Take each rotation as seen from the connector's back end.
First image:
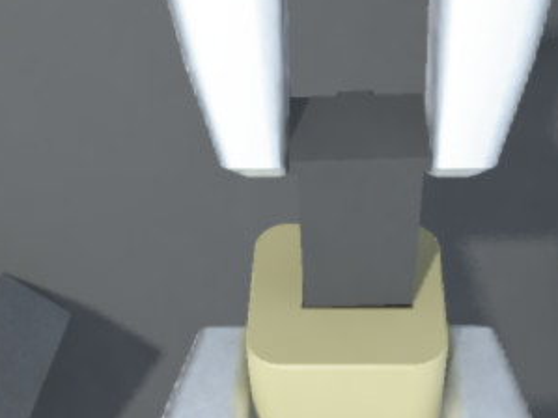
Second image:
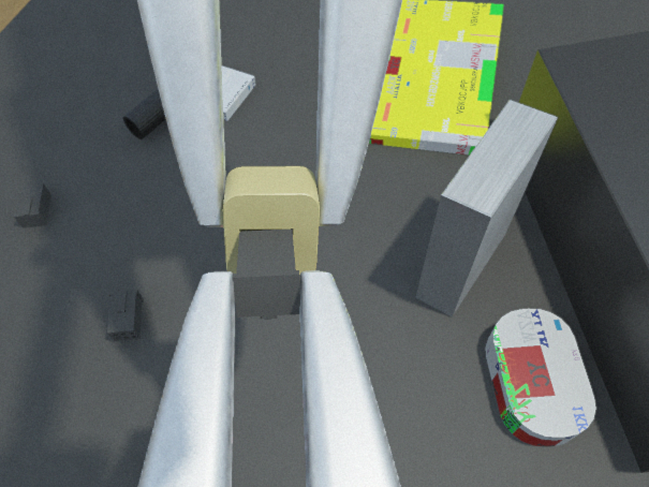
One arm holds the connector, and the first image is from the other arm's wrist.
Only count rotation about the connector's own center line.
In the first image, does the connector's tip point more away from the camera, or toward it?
away
